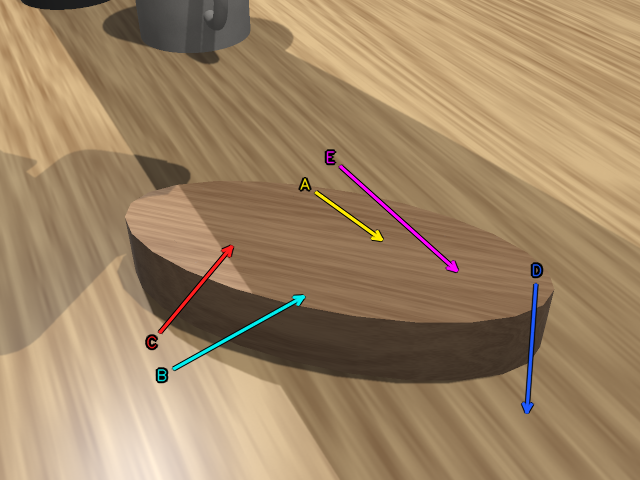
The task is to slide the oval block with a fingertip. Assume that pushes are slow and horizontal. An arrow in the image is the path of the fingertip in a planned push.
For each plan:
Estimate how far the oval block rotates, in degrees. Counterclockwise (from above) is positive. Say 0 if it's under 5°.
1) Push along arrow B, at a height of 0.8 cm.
0
